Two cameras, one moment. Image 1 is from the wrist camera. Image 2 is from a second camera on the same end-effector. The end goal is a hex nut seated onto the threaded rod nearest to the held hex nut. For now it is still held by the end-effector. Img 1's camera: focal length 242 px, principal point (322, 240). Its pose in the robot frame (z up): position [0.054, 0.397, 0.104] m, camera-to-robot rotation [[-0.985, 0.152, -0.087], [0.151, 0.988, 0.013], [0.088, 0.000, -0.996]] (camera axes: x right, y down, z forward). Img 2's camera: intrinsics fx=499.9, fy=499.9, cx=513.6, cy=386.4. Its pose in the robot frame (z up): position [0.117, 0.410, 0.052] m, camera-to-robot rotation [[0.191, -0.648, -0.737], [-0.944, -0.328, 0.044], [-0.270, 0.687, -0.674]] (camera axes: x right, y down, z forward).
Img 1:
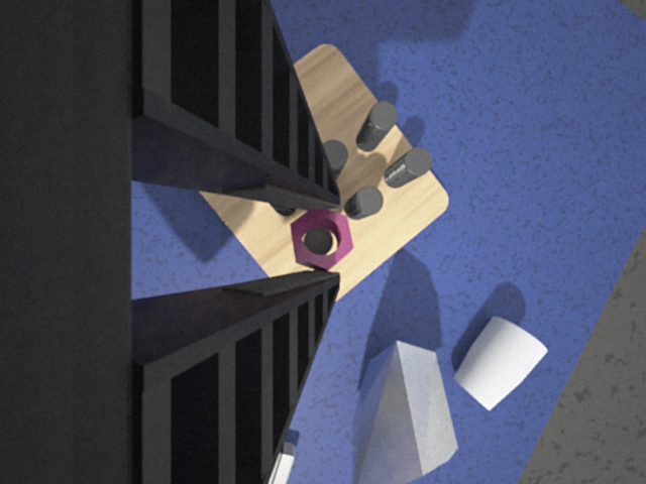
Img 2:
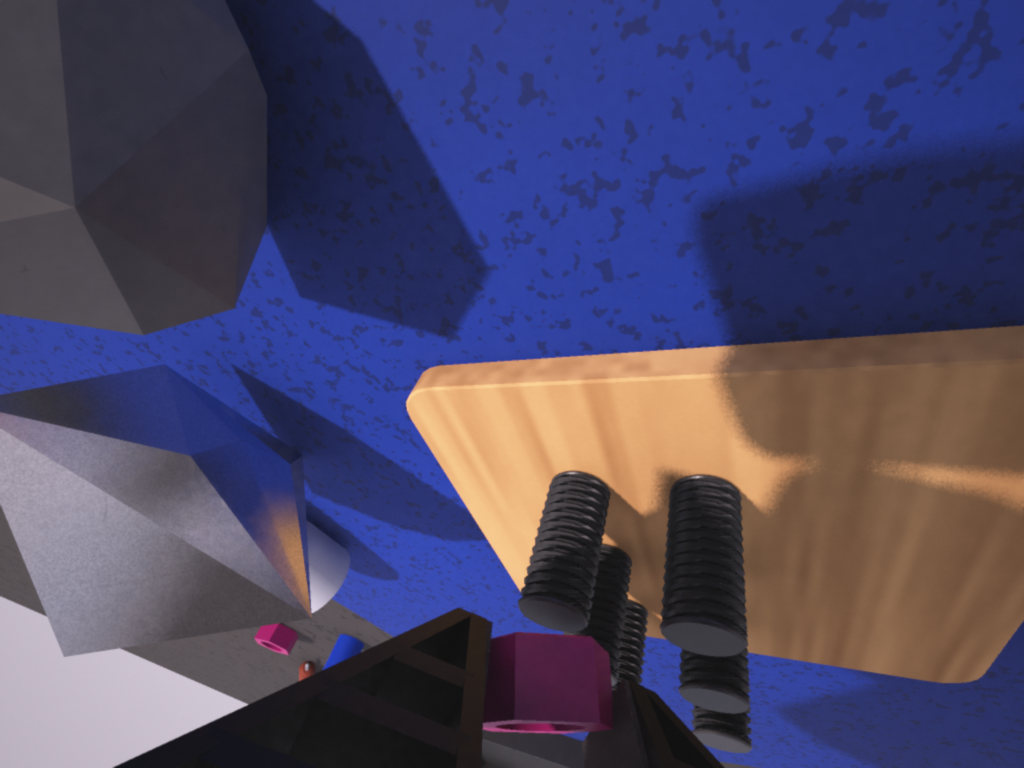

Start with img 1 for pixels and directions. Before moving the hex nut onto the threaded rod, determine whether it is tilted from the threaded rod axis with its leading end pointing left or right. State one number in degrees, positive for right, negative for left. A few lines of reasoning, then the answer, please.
Leading end at (319, 244)
10 mm back along its center line: (322, 234)
If it were straight, that would be at (322, 244)
The difference has a component of 0.5 px right
At about 3.79 px/mm, that's 0.5 / 3.79 = 0.1 mm
Its back end leans asin(0.1 / 10) = 1° that way, so its leading end points left
Answer: -1
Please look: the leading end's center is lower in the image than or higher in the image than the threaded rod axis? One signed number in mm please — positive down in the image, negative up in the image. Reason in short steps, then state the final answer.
Leading end at (319, 244), threaded rod at (318, 241)
Gap along the axis ≈ 4.3 mm
Pushed straight on, it lands at (318, 243)
Its miss has a component of 2.5 px down in the image
Scale that way ≈ 3.11 px/mm
Offset = 2.5 / 3.11 = 0.8 mm
Answer: +0.8
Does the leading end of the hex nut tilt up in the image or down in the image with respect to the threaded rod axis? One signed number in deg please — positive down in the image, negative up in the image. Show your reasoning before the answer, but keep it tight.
Leading end at (319, 244)
10 mm back along its center line: (322, 234)
If it were straight, that would be at (322, 244)
The difference has a component of 10.5 px up in the image
At about 3.8 px/mm, that's 10.5 / 3.8 = 2.8 mm
Its back end leans asin(2.8 / 10) = 16° that way, so its leading end points down in the image
Answer: +16
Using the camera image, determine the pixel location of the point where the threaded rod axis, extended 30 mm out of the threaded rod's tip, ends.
(329, 242)
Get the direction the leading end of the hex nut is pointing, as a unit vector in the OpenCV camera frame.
[-0.10, 0.28, 0.96]
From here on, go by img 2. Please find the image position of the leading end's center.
(539, 647)
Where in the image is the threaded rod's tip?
(552, 616)
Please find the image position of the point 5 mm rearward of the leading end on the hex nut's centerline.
(540, 692)
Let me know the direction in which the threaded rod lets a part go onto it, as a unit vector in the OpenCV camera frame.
[0.27, -0.69, 0.67]
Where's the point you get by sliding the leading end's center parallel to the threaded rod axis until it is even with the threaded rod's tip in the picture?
(547, 614)
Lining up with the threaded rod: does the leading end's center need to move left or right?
right
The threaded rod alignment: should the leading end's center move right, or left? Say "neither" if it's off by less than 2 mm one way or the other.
neither
